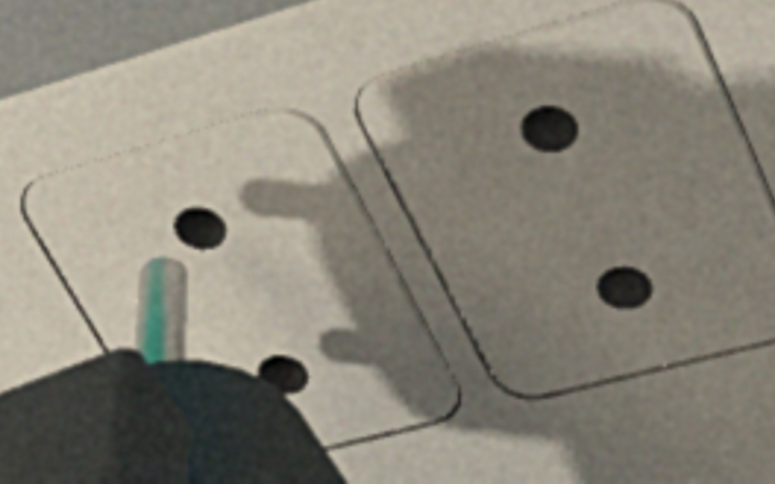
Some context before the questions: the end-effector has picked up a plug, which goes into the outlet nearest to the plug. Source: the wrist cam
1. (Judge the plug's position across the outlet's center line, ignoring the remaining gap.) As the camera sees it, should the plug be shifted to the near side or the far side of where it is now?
the far side
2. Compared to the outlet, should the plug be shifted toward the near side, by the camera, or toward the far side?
Toward the far side, 4 mm.
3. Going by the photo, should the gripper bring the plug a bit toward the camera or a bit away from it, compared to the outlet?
A bit away from the camera, 4 mm.
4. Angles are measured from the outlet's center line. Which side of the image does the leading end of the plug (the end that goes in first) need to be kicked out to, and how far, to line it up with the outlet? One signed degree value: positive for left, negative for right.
-9°
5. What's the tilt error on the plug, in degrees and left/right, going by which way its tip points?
9° left
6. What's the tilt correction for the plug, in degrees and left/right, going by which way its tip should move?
9° right
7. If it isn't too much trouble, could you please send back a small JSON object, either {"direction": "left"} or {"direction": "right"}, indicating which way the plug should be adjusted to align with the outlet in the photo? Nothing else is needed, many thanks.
{"direction": "right"}
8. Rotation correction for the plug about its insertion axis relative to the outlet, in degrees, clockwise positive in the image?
+2
